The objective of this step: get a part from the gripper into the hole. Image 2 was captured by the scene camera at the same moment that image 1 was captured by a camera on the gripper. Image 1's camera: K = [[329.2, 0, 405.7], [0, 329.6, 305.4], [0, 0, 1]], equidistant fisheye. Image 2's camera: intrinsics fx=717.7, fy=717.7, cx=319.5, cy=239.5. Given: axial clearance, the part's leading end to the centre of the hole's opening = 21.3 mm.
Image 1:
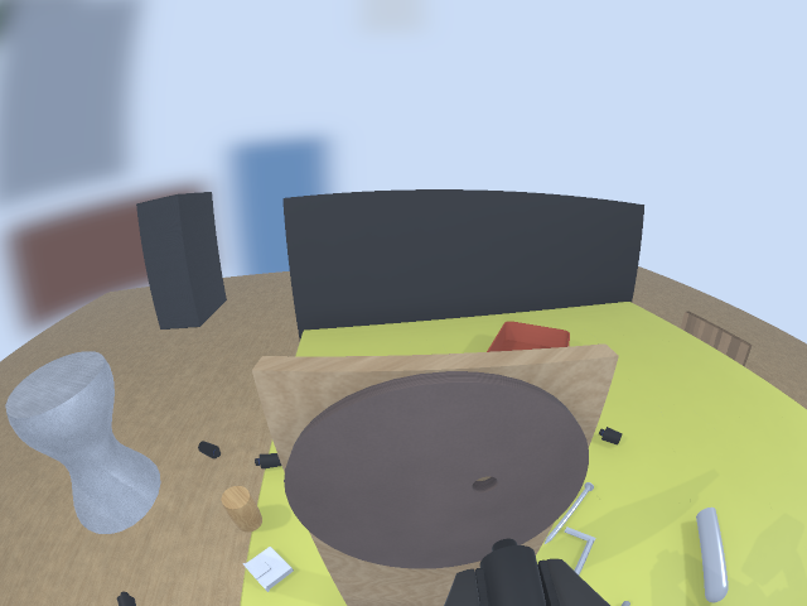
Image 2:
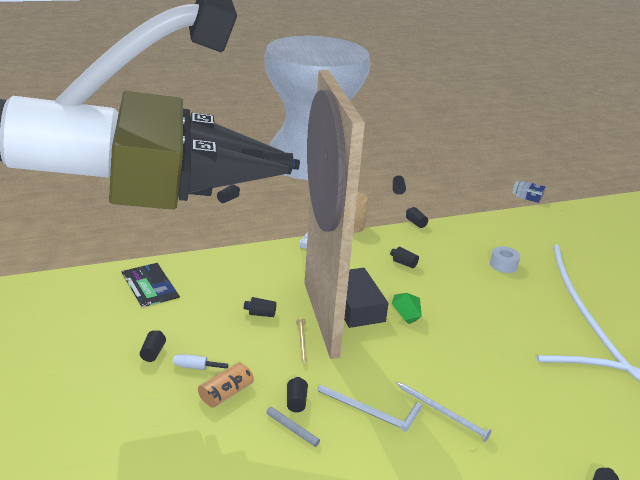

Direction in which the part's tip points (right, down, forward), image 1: [0.04, -0.22, 0.97]
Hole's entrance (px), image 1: (485, 484)
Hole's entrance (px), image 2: (326, 155)
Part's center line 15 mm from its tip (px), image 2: (278, 162)
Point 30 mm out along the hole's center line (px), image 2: (286, 156)
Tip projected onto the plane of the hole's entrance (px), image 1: (491, 493)
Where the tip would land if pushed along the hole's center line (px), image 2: (326, 163)
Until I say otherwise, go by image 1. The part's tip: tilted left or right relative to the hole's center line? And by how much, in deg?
Right, 1 degree
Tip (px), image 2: (298, 164)
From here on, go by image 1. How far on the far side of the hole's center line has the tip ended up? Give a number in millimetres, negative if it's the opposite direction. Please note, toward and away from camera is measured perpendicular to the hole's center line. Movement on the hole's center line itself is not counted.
6.0
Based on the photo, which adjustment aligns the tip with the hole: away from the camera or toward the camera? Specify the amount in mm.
Toward, 6.0 mm
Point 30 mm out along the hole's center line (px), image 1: (504, 563)
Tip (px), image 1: (504, 545)
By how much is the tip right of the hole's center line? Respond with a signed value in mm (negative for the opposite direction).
1.2
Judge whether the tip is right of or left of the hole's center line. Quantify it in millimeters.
Right, 1.2 mm
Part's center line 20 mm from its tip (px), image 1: (516, 600)
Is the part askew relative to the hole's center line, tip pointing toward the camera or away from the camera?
Away
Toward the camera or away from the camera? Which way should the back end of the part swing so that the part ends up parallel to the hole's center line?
Away
